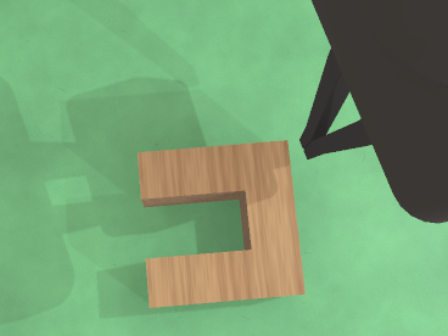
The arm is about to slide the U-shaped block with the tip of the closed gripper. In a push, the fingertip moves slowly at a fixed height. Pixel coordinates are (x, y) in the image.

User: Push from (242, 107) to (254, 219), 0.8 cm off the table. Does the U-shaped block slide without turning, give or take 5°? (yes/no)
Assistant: no
